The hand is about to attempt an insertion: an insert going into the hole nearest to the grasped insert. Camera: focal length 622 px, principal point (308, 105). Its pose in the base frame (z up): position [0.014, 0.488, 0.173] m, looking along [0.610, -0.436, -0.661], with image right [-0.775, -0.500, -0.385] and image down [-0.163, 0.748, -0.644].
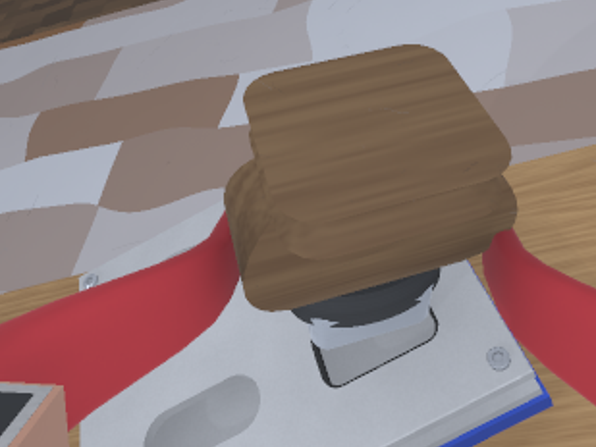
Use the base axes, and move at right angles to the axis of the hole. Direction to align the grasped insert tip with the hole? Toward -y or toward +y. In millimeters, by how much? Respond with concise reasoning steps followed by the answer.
Move to the right ≈ 0.1 mm, along [-0.84, -0.54, 0.00]
Move toward the bottom of the picture ≈ 3.8 mm, along [-0.54, 0.84, 0.00]
y: 0.1 × -0.54 + 3.8 × 0.84 = 3.1 mm
So: +y, 3.1 mm
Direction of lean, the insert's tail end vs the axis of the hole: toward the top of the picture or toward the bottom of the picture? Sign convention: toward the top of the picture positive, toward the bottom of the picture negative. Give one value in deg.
3
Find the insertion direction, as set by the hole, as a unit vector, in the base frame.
[0.00, 0.00, -1.00]
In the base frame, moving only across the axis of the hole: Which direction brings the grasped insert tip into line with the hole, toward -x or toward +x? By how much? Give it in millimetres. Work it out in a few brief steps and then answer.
Move to the right ≈ 0.1 mm, along [-0.84, -0.54, 0.00]
Move toward the bottom of the picture ≈ 3.8 mm, along [-0.54, 0.84, 0.00]
x: 0.1 × -0.84 + 3.8 × -0.54 = -2.1 mm
So: -x, 2.1 mm
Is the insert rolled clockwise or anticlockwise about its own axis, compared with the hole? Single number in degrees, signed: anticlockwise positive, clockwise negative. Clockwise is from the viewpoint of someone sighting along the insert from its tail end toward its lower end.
-2
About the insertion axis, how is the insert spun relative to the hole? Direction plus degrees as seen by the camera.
CW 2°
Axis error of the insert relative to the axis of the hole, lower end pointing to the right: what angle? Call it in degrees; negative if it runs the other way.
-20
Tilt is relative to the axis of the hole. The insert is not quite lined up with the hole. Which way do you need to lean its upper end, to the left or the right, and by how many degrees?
To the left, 20°
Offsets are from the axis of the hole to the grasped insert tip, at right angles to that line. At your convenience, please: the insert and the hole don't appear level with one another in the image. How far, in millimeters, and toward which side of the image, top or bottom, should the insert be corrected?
Toward the bottom, 3.8 mm
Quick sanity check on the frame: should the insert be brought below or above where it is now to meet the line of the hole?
Below
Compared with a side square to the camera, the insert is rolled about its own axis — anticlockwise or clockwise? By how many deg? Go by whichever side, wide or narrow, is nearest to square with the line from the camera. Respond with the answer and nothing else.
Anticlockwise, 21 degrees
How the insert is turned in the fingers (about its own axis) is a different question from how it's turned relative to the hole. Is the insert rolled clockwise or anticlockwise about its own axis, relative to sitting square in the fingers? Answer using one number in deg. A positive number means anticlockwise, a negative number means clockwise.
20
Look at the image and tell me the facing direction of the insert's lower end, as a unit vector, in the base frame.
[0.25, 0.23, -0.94]
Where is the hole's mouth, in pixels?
(372, 332)
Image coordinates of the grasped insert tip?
(364, 309)
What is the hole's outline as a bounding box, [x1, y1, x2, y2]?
[311, 280, 439, 388]
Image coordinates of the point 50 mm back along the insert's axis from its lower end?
(367, 183)
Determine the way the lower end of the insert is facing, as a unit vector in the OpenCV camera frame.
[0.05, 0.74, 0.68]
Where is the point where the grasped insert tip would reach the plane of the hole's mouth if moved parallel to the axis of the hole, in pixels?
(371, 318)
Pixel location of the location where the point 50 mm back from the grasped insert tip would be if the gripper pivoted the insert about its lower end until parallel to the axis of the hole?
(284, 205)
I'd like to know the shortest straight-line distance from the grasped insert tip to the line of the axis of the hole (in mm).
3.8 mm
